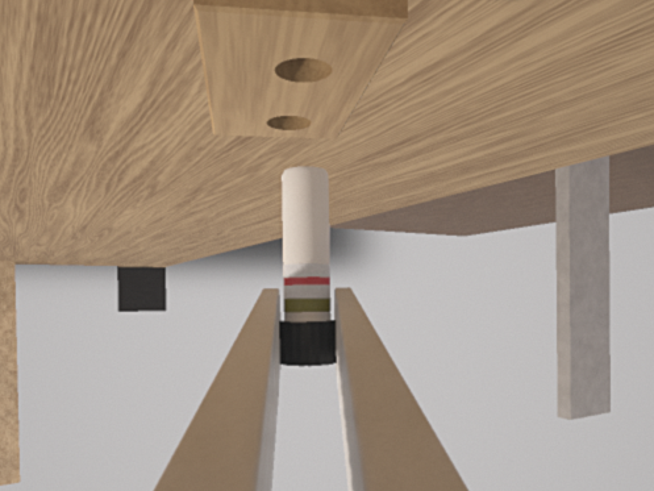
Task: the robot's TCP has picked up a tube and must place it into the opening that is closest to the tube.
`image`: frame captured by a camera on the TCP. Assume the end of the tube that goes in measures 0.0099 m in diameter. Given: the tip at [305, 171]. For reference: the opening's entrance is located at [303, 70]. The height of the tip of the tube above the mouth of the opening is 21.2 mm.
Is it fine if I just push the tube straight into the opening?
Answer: Yes. It's lined up and straight, so slide it straight in.
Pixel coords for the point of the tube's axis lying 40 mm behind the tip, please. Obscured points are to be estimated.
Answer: [308, 359]
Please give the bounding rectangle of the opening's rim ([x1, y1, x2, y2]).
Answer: [274, 57, 332, 82]
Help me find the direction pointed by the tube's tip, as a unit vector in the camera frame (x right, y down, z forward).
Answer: [-0.02, -1.00, -0.02]
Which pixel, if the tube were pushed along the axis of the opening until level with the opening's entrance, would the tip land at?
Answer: [303, 71]
